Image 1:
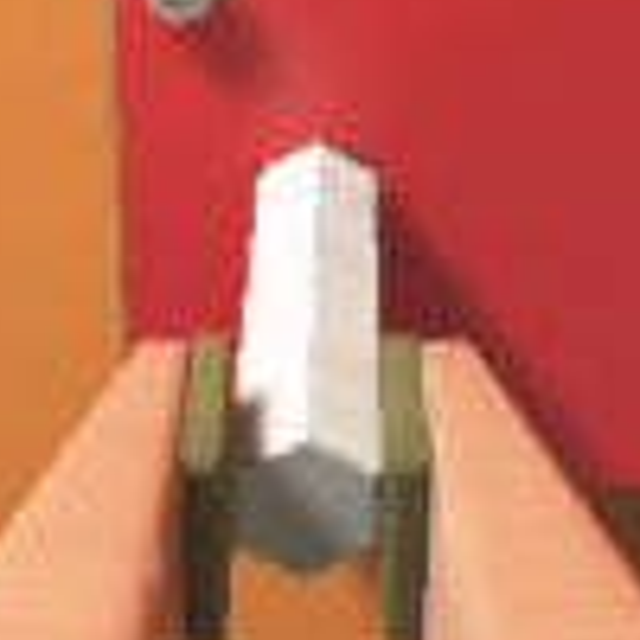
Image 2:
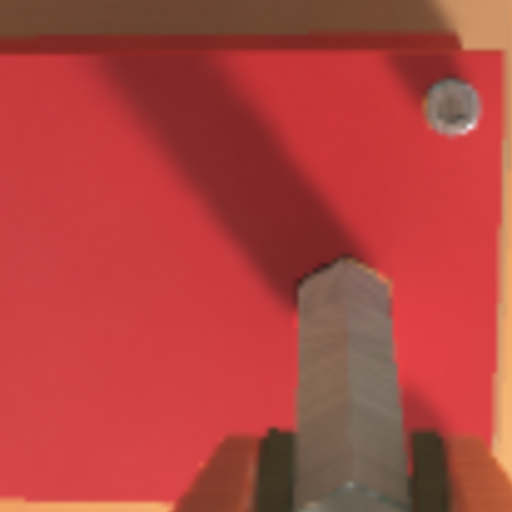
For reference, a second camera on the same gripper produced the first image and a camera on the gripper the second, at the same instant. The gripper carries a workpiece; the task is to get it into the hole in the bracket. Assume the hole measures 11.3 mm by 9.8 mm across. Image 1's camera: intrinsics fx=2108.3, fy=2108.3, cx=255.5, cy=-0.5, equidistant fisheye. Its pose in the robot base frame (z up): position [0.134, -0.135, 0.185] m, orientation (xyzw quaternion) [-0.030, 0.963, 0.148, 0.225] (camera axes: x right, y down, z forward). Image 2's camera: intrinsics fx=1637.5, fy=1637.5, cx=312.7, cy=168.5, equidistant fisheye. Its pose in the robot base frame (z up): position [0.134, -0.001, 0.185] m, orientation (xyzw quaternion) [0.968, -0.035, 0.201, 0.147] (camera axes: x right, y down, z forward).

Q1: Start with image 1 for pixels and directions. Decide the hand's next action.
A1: It's lined up and straight, so slide it straight in.
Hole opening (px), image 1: [316, 199]
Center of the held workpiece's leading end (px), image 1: [317, 201]
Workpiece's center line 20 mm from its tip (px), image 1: [313, 305]
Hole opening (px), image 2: [344, 305]
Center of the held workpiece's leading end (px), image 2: [343, 305]
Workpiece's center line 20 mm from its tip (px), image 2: [346, 385]
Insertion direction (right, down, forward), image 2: [0.01, -0.30, 0.95]
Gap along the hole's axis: 0 mm
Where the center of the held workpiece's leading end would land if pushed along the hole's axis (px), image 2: [343, 304]
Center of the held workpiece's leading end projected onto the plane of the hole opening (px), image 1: [317, 200]
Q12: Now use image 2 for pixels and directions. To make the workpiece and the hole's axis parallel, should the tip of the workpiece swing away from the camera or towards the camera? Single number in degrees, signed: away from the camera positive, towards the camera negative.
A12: 0
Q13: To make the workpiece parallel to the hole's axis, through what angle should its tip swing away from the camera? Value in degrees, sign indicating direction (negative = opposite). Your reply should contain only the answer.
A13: 0
